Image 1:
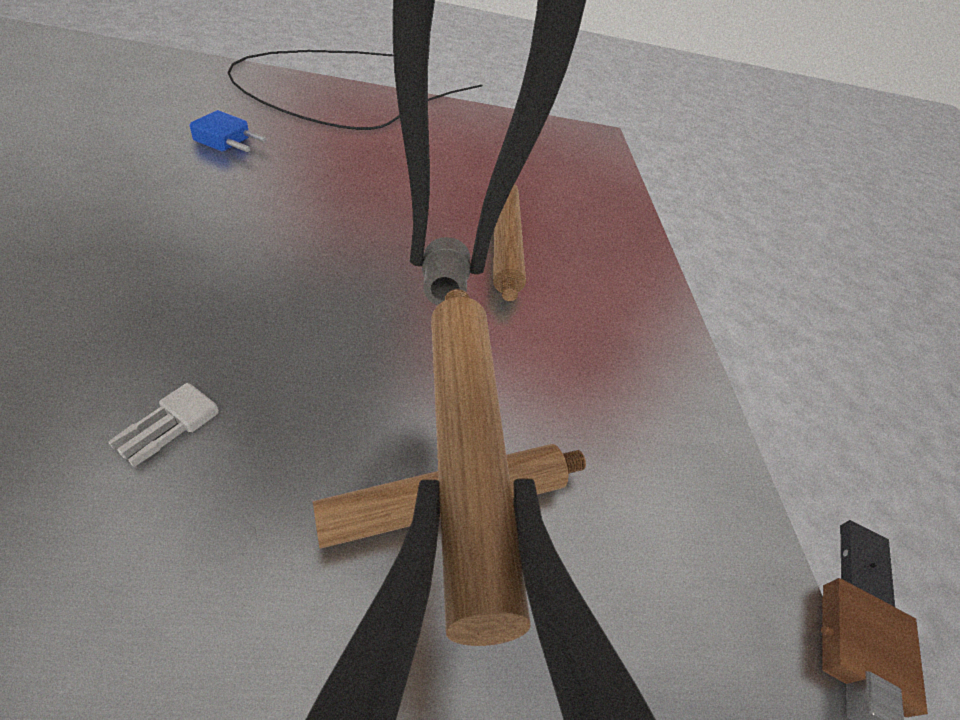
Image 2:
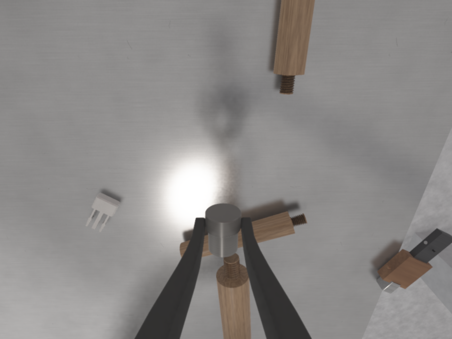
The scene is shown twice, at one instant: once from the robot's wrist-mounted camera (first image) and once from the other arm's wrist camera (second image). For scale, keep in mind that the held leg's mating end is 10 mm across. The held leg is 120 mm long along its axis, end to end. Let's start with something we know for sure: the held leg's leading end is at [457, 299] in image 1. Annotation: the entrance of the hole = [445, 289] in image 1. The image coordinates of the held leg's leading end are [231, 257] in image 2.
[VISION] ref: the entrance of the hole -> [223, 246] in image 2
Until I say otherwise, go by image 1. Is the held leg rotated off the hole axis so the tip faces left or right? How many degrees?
Left, 4°

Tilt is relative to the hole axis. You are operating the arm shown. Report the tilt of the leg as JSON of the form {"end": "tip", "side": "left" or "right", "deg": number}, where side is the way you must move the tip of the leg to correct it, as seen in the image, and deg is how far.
{"end": "tip", "side": "right", "deg": 4}
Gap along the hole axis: 7 mm
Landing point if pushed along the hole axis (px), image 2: [231, 247]
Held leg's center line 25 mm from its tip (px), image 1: [460, 340]

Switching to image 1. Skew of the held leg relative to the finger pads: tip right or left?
Left
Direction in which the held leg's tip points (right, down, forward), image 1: [-0.08, -0.66, 0.75]
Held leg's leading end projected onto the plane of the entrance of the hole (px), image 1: [457, 289]

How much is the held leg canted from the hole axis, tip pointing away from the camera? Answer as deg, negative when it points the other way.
0
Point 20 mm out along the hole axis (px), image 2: [223, 273]
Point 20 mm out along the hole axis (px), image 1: [443, 319]
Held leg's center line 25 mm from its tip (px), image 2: [233, 289]
